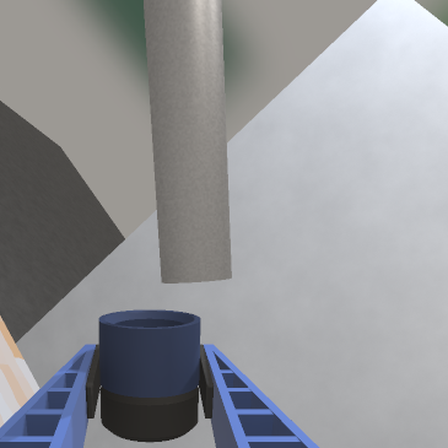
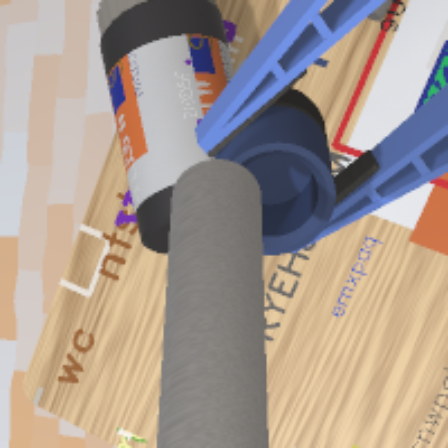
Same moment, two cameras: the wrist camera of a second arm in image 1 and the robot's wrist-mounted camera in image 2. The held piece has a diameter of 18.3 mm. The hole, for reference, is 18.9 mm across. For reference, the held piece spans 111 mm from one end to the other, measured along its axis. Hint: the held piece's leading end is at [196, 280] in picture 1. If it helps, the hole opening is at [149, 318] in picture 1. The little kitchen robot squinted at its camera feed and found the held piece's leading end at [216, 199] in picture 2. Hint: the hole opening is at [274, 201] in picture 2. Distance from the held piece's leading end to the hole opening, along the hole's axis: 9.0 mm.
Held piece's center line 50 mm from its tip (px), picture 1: [185, 72]
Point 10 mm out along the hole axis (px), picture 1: [149, 278]
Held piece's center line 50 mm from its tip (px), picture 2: [213, 373]
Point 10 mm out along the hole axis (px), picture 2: [276, 226]
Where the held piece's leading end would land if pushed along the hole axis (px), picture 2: [216, 178]
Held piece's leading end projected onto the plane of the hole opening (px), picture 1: [195, 314]
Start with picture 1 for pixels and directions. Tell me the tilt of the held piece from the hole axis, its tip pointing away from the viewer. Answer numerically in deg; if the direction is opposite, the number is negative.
-3.6
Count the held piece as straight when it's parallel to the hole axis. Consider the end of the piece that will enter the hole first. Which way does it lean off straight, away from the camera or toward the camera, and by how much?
Toward the camera, 3.6°
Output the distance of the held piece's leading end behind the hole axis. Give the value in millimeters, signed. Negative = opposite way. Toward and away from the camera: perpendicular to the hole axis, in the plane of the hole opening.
+6.6
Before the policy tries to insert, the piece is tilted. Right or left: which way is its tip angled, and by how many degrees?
Right, 4.2 degrees
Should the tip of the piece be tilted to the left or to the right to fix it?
The tip should be tilted to the left.
